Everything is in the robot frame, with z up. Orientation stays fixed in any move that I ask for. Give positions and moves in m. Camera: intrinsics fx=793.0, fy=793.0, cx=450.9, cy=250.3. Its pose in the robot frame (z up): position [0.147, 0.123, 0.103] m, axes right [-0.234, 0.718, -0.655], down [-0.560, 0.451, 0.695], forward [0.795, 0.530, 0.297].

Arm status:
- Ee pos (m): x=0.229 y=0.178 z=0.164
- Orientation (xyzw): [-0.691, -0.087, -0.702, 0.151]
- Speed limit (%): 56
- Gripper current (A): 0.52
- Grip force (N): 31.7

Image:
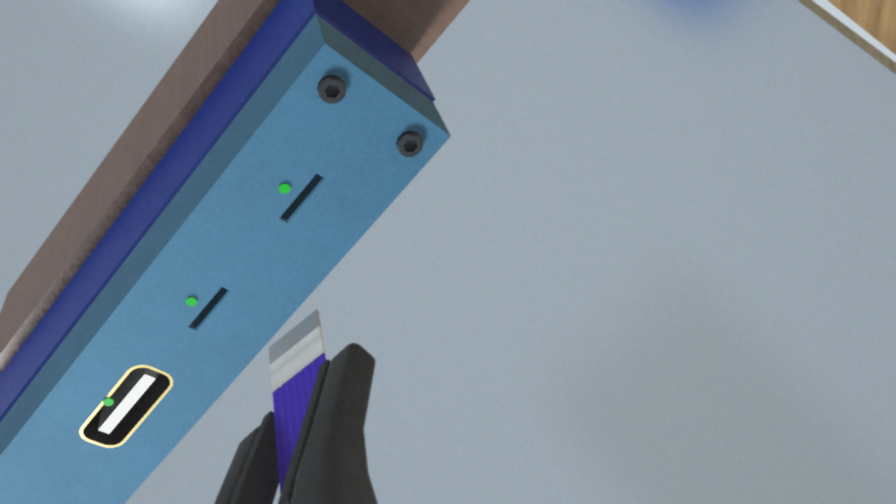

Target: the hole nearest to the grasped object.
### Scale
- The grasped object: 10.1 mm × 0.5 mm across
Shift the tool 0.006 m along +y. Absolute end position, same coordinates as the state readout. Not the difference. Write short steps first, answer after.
Now at x=0.229 y=0.178 z=0.164
Move by x=0.000 y=0.006 z=0.000
x: 0.229 + 0.000 = 0.229
y: 0.178 + 0.006 = 0.184
z: 0.164 + 0.000 = 0.164
Answer: x=0.229 y=0.184 z=0.164

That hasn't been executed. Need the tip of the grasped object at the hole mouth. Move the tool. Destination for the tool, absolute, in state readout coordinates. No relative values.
x=0.258 y=0.177 z=0.157
